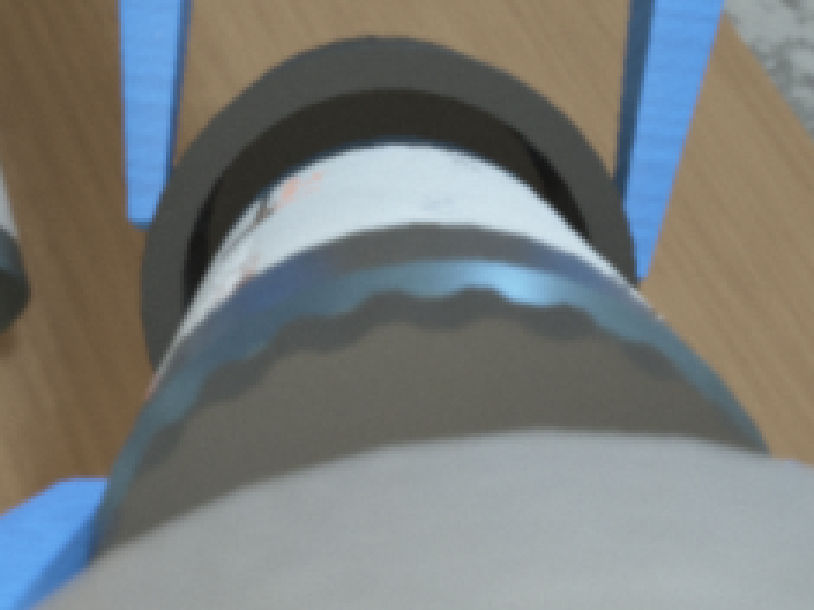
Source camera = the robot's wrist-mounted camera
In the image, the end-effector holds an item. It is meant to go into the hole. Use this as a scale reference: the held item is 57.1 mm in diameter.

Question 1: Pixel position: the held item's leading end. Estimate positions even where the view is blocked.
x=395, y=329
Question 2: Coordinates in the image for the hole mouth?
x=389, y=302
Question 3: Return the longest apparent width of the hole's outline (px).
417 px
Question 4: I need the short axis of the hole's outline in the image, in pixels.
408 px
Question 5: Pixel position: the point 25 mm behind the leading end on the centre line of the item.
x=401, y=369
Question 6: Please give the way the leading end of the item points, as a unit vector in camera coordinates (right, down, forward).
[0.00, -0.29, 0.96]
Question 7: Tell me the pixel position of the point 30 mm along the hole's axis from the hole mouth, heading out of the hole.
x=396, y=345
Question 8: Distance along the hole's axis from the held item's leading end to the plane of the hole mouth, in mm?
Hard to tell when looking along the axis: roughly 0 to 23 mm. A side view would settle it.
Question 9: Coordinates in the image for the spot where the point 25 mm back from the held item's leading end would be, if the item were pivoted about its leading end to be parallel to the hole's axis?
x=401, y=369
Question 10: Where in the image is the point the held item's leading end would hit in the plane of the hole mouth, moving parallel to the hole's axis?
x=393, y=320
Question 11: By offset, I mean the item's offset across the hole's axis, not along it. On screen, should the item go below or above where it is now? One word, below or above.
above
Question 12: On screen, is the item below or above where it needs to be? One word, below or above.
below
